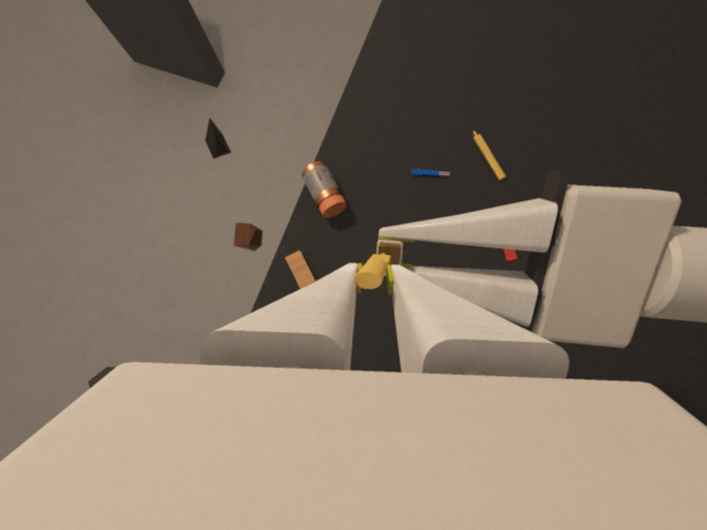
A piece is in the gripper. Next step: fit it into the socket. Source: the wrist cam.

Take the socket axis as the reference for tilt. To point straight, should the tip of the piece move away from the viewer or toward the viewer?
toward
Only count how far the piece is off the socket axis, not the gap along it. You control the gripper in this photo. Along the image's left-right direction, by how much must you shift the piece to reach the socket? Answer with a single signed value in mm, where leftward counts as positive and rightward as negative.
-3.5 mm
